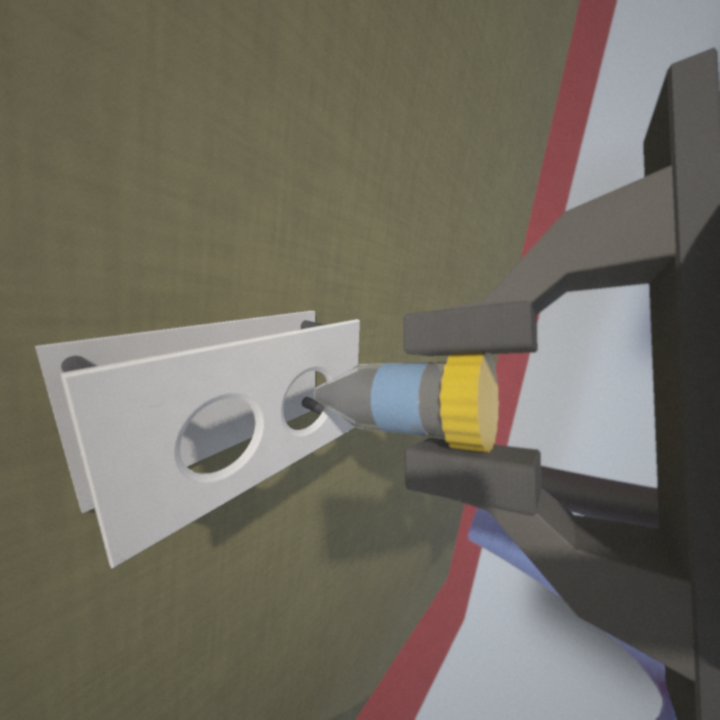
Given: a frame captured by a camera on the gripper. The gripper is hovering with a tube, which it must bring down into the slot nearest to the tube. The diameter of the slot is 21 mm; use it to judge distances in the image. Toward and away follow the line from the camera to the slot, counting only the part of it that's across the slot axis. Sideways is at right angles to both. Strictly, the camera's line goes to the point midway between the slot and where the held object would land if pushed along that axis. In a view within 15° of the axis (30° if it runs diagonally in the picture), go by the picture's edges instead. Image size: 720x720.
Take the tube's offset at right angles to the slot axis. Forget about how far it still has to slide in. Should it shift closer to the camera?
Yes
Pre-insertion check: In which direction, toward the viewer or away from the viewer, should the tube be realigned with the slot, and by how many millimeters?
Toward the viewer, 1.2 mm
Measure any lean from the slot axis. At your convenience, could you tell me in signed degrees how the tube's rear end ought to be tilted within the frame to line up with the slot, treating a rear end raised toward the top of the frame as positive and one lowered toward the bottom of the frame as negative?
-15°
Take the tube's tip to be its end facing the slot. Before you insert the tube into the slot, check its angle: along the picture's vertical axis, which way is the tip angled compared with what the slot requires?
Down
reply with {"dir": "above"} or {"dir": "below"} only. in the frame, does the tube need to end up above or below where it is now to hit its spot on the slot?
{"dir": "below"}
